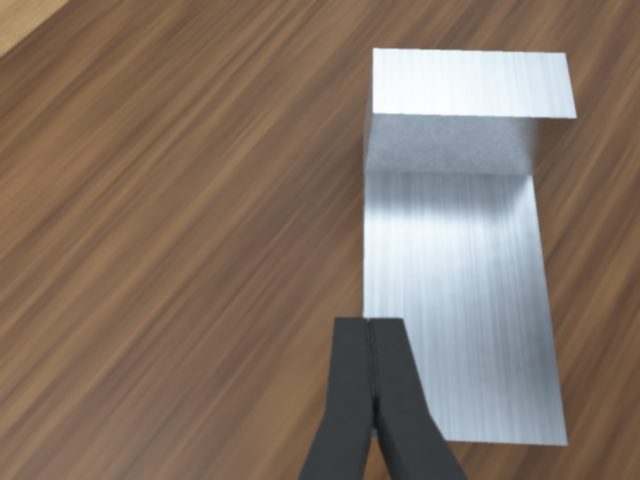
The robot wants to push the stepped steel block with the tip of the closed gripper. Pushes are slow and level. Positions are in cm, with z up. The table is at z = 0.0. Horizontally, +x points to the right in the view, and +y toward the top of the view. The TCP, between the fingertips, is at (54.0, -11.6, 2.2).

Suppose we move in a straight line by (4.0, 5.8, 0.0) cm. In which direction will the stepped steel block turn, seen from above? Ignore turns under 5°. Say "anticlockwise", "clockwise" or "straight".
straight
